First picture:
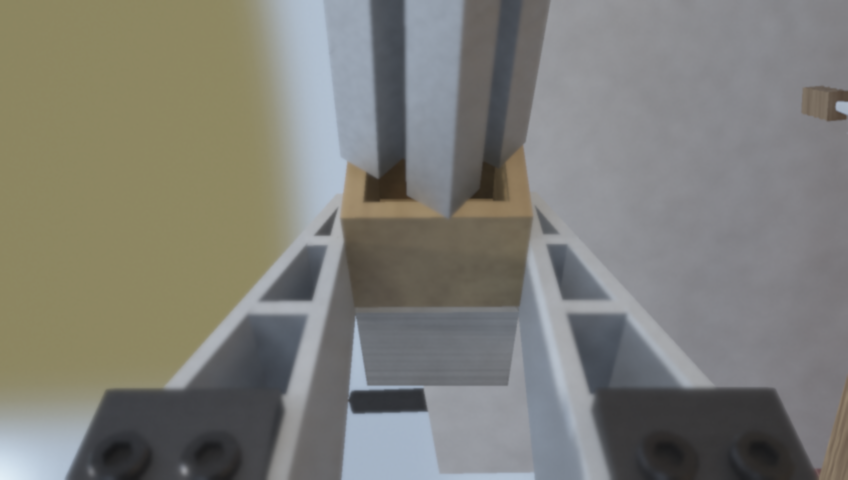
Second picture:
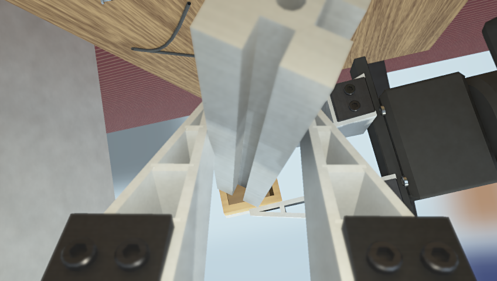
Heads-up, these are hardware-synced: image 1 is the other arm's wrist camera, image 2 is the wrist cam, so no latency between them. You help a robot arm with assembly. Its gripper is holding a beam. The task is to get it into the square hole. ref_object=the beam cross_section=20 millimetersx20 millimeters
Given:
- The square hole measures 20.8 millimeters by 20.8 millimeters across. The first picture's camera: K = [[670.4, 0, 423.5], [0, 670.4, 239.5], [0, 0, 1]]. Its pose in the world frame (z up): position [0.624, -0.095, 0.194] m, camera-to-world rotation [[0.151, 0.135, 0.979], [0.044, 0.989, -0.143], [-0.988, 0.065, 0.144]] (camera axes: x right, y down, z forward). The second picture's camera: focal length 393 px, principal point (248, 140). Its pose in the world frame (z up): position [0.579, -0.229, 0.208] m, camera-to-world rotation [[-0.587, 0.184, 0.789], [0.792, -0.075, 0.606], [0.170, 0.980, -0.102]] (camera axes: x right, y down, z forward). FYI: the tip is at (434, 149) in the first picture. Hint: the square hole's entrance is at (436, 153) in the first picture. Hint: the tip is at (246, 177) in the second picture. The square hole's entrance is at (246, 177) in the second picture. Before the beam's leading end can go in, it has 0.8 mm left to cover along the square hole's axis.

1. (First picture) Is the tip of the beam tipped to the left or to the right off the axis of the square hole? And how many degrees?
2° left
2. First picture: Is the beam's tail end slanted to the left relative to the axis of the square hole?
No
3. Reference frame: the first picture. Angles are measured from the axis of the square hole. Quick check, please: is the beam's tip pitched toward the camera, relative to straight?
No
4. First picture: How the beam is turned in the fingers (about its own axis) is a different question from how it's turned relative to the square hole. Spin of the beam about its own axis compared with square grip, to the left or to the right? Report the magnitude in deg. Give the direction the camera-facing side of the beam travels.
24° left
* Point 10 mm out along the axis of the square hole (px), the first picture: (435, 99)
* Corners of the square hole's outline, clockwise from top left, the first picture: (371, 112), (499, 110), (509, 201), (363, 202)
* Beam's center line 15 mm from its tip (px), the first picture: (437, 66)
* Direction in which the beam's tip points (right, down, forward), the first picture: [-0.02, 0.64, 0.77]
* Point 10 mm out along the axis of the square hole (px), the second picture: (247, 174)
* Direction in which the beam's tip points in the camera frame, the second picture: [-0.05, 0.28, 0.96]
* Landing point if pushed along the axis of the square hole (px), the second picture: (246, 178)
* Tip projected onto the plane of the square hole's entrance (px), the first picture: (434, 153)
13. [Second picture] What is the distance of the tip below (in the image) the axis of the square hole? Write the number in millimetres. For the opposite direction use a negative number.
0.2
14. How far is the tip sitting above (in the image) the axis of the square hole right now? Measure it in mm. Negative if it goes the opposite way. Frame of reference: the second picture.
-0.2
